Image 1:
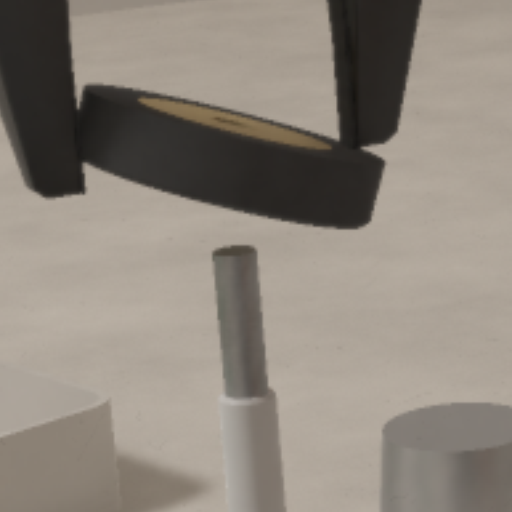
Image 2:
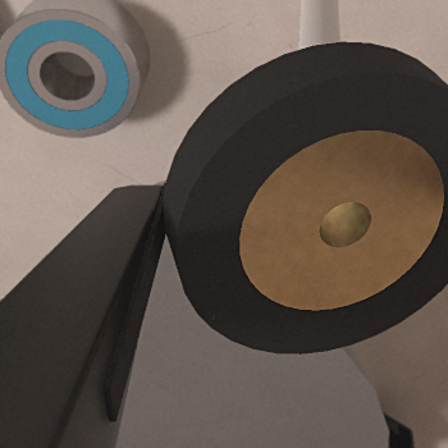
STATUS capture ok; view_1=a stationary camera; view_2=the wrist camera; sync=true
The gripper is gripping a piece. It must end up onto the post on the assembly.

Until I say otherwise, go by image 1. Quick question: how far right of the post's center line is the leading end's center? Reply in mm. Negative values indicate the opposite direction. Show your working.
Leading end at (218, 188), post at (234, 250)
Gap along the axis ≈ 8.0 mm
Pushed straight on, it lands at (223, 244)
Its miss has a component of 10.0 px left
Scale that way ≈ 7.18 px/mm
Offset = 10.0 / 7.18 = 1.4 mm
=> -1.4
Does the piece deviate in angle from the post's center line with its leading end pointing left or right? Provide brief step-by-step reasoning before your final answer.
Leading end at (218, 188)
10 mm back along its center line: (236, 118)
If it were straight, that would be at (212, 117)
The difference has a component of 23.6 px right
At about 7.22 px/mm, that's 23.6 / 7.22 = 3.3 mm
Its rear end leans asin(3.3 / 10) = 19° that way, so its leading end points left
=> Left
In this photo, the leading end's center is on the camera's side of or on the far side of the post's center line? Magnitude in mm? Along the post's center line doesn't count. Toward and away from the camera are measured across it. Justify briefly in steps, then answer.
Image 1: leading end at (218, 188), post at (234, 250)
Image 2: leading end at (320, 184), post at (319, 179)
Let g be the gap along the axis, d the offset away from image 1's camera, and s the offset to the right in image 1
s ≈ -1.4 mm
In image 1 it looks 8.8 mm out along the axis: 0.97 g + 0.24 d = 8.8
In image 2 it looks 0.7 mm out along the axis: 0.55 g - 0.78 d + 0.28 s = 0.7
Solving: g = 8.0 mm, d = 4.3 mm
=> Far side, 4.3 mm
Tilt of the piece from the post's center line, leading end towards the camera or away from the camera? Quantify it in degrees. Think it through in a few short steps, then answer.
If it were straight, the piece would be seen about 78° from end-on
It's seen about 84° from end-on
Its rear end leans 84 - 78 = 6° away from the camera, so its leading end points towards the camera
=> Towards, 6°
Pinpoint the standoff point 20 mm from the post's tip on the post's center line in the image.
(221, 108)
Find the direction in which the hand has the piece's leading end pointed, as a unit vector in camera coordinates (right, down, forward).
[-0.24, 0.96, 0.15]
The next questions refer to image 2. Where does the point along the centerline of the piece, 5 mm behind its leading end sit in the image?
(333, 205)
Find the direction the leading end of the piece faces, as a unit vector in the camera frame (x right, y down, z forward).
[-0.34, -0.47, 0.82]
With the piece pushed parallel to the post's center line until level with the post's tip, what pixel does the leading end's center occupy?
(320, 153)
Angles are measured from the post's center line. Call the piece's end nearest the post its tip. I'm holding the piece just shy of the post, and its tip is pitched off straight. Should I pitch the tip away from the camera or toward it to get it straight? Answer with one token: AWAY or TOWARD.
AWAY
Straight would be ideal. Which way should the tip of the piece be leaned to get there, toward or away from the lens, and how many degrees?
Away from the lens, 2°
